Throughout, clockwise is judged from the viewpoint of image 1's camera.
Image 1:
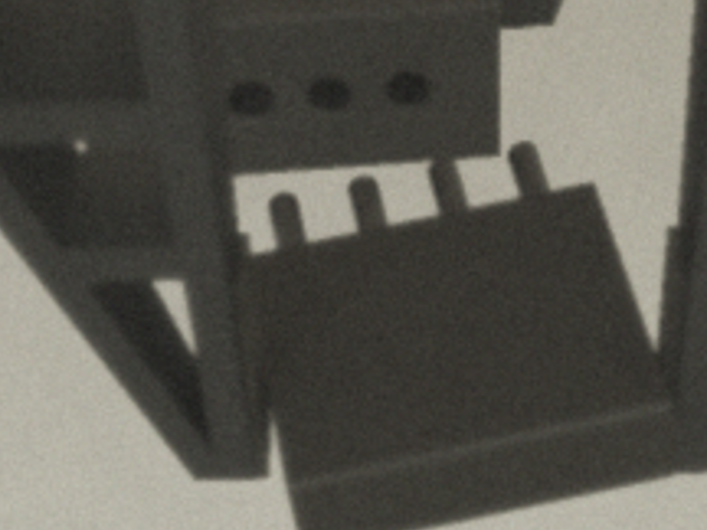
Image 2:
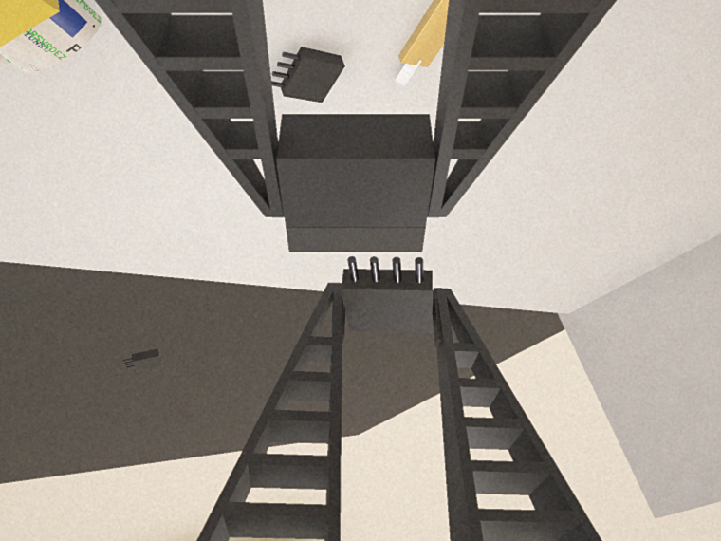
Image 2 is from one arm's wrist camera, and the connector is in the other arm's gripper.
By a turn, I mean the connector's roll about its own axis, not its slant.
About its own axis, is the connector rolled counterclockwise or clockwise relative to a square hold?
Counterclockwise
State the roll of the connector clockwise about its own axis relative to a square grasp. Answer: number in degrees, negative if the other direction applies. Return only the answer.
-5
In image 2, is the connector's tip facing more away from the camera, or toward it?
Toward
